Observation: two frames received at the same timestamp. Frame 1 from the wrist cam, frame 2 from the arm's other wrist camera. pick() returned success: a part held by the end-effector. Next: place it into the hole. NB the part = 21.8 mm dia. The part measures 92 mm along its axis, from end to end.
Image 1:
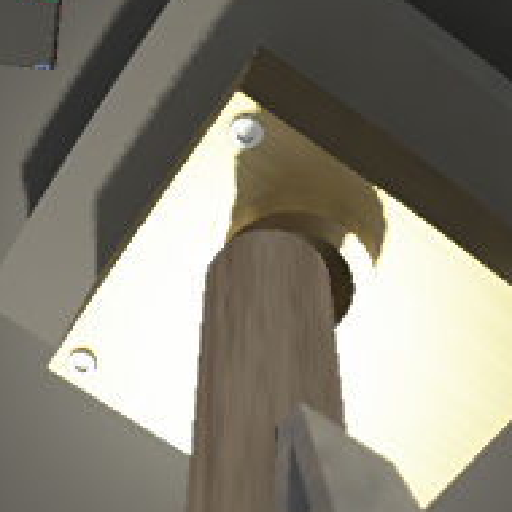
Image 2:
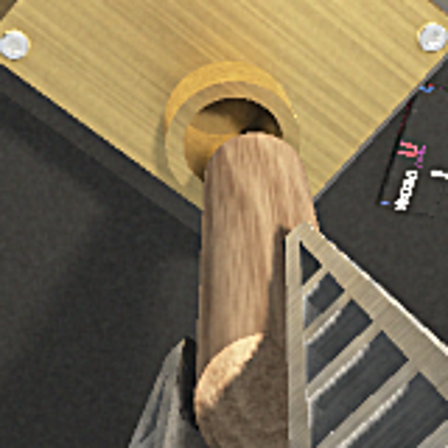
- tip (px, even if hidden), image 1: [266, 281]
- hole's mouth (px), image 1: [294, 287]
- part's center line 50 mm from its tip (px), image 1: [269, 450]
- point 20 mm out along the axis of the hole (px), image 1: [286, 335]
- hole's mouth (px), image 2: [233, 144]
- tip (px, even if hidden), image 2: [254, 178]
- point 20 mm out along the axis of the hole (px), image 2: [242, 183]
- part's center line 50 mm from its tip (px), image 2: [264, 279]
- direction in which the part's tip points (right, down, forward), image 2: [0.06, -0.22, 0.97]
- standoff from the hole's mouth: 7.7 mm
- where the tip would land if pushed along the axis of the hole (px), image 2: [250, 164]
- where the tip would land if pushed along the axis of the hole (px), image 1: [270, 264]
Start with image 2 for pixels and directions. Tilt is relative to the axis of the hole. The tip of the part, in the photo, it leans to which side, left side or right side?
right
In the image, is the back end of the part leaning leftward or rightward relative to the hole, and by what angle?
Leftward, 4°
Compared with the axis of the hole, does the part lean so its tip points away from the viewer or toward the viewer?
away
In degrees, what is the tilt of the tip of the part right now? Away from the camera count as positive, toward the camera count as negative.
+6°
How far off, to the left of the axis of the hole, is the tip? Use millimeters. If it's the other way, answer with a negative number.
-2.7
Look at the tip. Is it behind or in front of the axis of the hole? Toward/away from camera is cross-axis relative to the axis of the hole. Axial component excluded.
behind
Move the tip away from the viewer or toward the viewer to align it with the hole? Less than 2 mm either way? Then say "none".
toward
